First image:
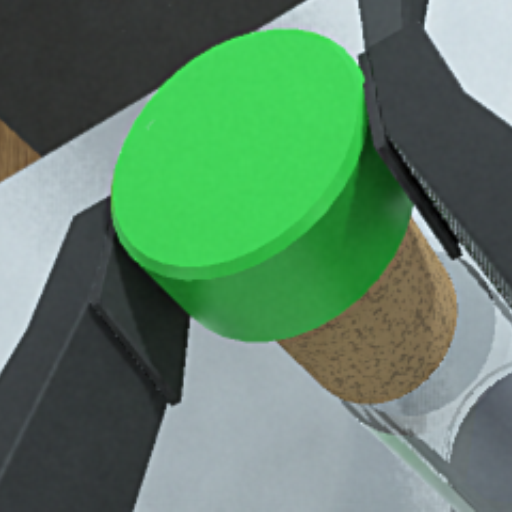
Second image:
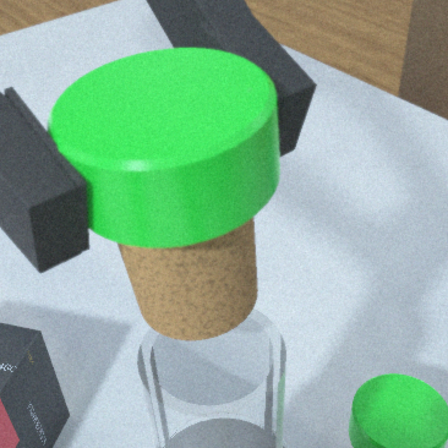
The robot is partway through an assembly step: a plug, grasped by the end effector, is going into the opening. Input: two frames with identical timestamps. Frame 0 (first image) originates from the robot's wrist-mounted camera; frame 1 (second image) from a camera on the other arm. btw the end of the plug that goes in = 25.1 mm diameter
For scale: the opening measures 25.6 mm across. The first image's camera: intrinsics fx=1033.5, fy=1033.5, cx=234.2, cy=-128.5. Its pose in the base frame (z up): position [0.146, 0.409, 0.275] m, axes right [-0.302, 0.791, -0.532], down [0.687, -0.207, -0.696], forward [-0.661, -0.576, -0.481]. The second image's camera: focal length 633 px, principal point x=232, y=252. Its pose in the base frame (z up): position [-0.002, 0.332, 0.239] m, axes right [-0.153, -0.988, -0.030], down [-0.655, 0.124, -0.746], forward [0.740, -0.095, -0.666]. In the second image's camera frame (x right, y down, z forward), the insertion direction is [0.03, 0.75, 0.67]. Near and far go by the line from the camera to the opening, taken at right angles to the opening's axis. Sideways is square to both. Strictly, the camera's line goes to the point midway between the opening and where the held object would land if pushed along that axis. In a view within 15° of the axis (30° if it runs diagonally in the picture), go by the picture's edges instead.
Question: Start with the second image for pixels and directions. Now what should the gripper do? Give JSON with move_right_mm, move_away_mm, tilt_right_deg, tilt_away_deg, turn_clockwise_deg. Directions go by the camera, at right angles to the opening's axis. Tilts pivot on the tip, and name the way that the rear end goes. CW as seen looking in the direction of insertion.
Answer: {"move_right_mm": 1.7, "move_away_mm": -4.7, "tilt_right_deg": 4, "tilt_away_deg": 1, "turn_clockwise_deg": 0}
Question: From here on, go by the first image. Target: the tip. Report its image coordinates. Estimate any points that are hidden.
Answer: x=377, y=318
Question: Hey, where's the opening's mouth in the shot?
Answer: x=415, y=328
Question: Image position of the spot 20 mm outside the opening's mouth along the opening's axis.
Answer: x=352, y=260
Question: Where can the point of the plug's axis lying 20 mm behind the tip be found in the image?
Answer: x=316, y=243
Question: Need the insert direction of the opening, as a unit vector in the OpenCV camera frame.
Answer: [0.53, 0.70, 0.48]
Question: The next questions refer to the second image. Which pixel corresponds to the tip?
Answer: x=198, y=293
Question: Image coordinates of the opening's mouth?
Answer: x=211, y=353
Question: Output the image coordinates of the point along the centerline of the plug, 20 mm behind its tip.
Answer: x=183, y=216
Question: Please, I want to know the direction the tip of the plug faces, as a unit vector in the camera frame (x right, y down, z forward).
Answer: [0.10, 0.73, 0.68]
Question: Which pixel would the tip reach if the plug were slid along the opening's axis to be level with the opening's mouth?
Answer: x=202, y=336
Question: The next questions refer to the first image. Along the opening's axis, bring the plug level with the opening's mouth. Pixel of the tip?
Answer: x=418, y=361
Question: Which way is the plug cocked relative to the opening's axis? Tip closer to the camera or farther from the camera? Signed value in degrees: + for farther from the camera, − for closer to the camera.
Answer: 3
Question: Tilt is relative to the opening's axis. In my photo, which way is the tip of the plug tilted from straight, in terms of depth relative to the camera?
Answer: Away from the camera
